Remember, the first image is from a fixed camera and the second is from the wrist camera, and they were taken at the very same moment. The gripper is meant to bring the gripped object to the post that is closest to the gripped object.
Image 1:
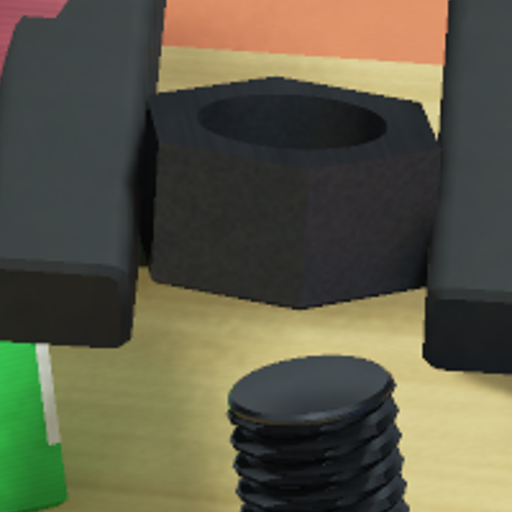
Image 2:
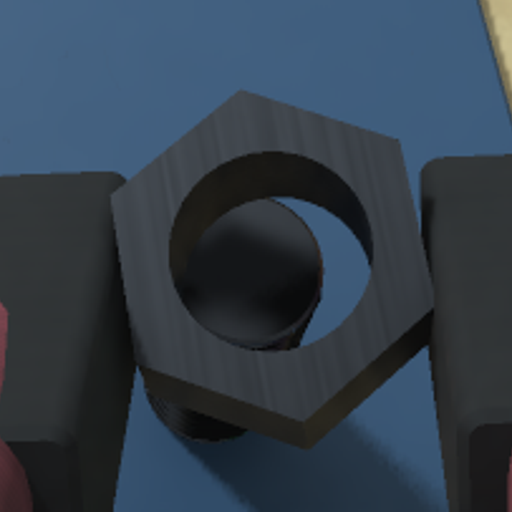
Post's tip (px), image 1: [309, 384]
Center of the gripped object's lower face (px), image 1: [283, 261]
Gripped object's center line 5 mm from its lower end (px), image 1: [288, 179]
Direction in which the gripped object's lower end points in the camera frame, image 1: [-0.10, 0.96, 0.26]
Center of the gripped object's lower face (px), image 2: [277, 289]
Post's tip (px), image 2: [246, 266]
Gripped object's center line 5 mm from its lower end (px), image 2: [273, 266]
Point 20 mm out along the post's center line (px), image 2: [286, 145]
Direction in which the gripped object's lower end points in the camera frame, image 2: [0.04, 0.43, 0.90]
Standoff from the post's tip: 6.5 mm
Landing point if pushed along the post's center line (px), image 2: [264, 322]
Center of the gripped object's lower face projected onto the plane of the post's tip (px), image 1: [295, 363]

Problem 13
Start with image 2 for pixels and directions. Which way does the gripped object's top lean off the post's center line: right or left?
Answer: Left

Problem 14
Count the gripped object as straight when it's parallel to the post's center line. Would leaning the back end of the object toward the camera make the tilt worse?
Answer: Yes

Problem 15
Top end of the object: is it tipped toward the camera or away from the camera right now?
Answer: toward

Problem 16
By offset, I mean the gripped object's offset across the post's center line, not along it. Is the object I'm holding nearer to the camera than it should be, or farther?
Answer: It's nearer than it should be.

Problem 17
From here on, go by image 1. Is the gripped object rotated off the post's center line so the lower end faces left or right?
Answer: Left

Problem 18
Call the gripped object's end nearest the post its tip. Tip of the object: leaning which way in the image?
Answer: Left
